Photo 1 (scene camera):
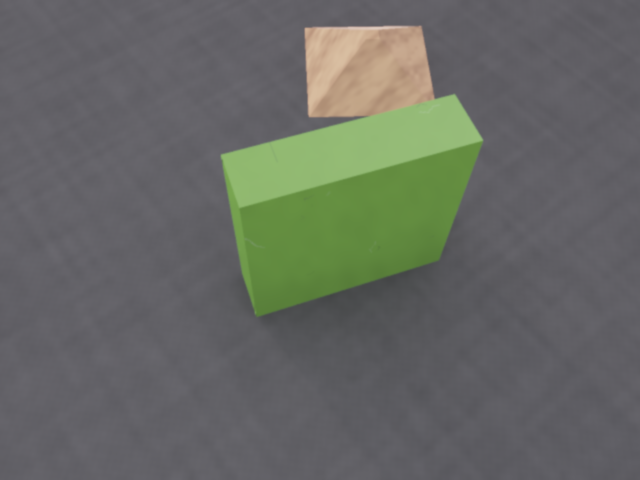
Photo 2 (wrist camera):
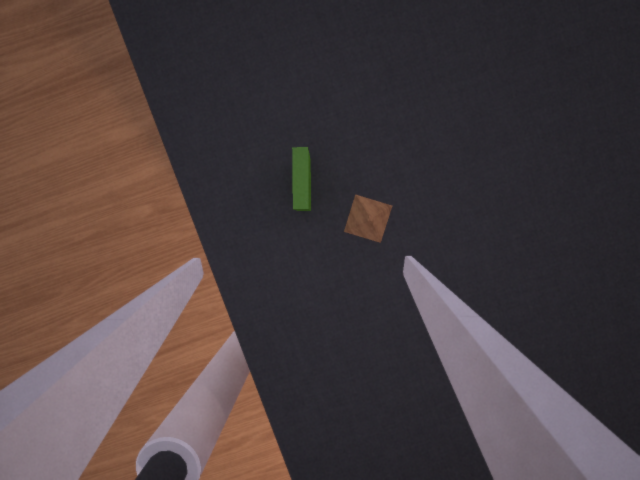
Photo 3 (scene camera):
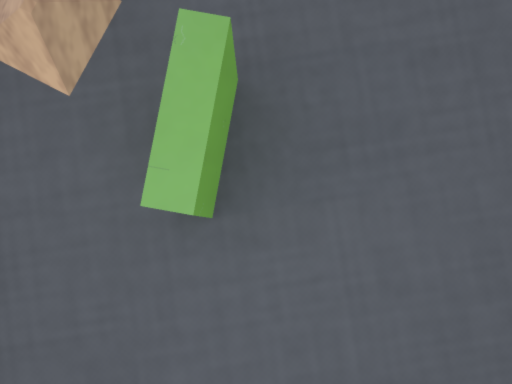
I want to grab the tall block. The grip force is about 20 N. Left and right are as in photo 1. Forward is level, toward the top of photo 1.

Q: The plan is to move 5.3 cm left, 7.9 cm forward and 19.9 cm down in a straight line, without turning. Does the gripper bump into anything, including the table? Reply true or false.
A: false
